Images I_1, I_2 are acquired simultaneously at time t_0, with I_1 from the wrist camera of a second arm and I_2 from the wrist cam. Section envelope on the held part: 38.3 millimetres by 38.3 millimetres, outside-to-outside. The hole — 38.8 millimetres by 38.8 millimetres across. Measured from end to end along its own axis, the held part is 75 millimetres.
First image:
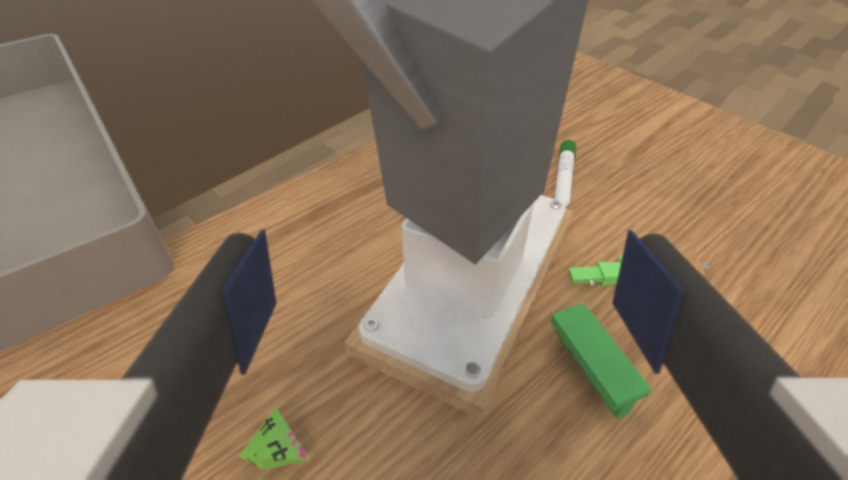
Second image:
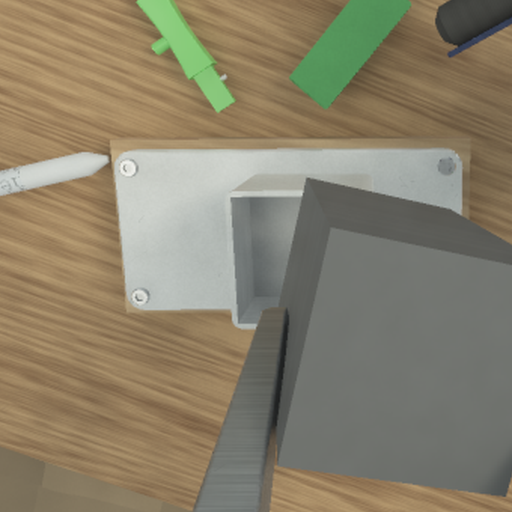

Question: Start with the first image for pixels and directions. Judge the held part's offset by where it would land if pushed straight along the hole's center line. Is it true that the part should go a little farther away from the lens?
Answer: Yes

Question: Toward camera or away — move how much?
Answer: 20.6 mm away from the camera.

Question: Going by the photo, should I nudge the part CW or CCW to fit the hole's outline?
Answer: Nudge it 14° CCW.

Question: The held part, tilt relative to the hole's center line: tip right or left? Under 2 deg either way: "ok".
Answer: ok

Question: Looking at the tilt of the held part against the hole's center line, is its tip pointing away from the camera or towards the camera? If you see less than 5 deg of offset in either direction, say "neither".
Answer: Away

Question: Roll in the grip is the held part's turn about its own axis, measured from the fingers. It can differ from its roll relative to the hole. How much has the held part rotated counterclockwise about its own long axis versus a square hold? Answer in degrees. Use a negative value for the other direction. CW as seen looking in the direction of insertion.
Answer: -14
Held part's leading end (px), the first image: [465, 198]
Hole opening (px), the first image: [469, 211]
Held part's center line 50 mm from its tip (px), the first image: [469, 74]
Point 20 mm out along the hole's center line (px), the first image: [473, 172]
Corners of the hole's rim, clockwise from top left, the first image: [447, 172], [531, 198], [496, 259], [404, 226]
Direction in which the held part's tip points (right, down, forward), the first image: [0.05, 0.57, 0.82]
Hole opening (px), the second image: [299, 261]
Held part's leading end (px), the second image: [363, 264]
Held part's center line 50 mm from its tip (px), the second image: [396, 322]
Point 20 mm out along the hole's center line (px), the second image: [289, 280]
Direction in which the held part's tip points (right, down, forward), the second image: [-0.17, -0.19, 0.97]
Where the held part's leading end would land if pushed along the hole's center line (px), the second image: [366, 242]
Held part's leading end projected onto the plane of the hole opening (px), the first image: [462, 247]
